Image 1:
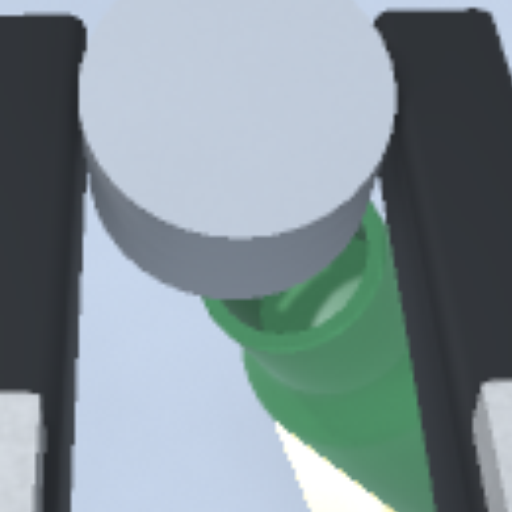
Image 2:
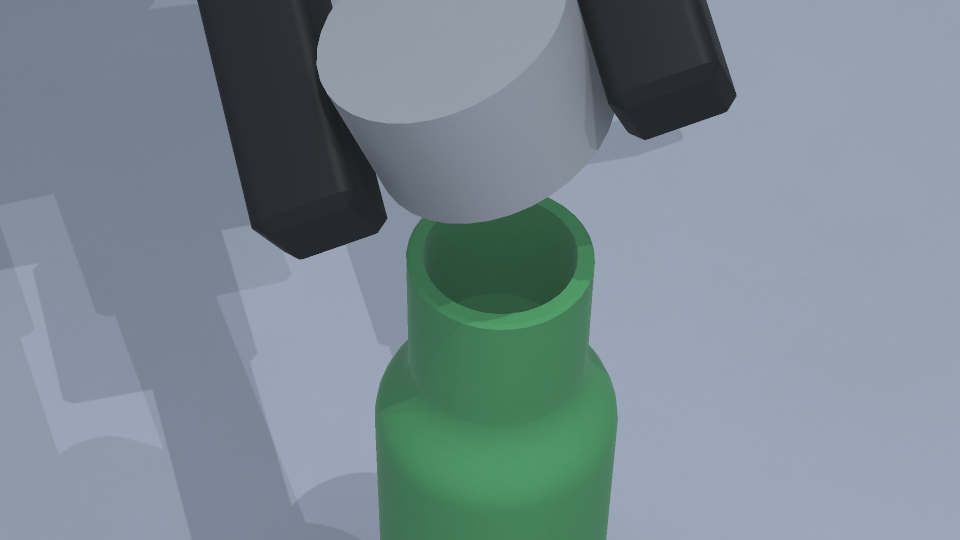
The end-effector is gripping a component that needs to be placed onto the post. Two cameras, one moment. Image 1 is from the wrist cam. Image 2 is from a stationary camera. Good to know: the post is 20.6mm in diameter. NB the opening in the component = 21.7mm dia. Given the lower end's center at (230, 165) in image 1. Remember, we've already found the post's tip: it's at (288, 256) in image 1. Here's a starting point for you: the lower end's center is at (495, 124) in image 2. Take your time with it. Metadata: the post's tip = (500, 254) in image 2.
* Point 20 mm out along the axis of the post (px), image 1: (225, 182)
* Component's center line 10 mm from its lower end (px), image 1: (235, 118)
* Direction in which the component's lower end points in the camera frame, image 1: [0.01, 0.50, 0.87]
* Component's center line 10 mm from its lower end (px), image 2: (460, 58)
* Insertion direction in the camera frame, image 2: [-0.01, 0.65, 0.76]
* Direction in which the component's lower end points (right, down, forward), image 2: [0.35, 0.59, 0.72]
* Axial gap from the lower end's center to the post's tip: 21 mm
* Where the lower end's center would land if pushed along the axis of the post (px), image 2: (492, 261)
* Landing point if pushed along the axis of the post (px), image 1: (297, 245)
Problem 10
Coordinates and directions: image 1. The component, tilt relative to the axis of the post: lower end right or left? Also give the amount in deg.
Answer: 21° left
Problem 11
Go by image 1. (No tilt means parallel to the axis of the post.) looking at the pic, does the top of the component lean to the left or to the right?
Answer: right
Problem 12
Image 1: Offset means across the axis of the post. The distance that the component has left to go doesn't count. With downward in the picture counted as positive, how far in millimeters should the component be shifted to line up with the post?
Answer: +1 mm
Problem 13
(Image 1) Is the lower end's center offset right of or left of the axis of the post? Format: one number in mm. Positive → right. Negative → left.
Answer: 1
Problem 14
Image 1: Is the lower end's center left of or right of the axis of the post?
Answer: Right
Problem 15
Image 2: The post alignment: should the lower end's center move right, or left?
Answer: Right
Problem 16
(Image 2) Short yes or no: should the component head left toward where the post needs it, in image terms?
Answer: No
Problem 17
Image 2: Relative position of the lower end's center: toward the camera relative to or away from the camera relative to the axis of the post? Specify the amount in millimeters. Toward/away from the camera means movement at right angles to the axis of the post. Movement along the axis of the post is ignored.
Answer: 1 mm toward
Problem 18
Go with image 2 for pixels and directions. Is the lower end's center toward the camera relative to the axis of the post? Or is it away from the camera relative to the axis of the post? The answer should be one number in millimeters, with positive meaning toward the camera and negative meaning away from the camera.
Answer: 1
